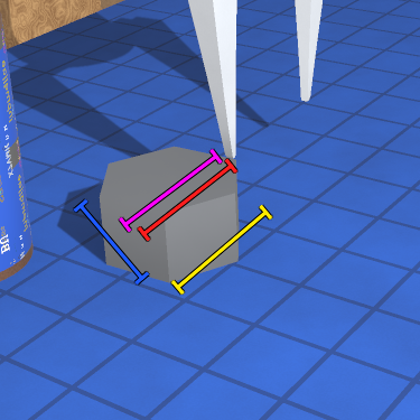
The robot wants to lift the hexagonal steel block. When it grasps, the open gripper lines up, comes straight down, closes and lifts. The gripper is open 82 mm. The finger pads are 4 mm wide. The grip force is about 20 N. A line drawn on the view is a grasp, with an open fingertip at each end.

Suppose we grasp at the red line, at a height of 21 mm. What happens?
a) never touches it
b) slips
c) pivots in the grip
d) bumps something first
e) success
d
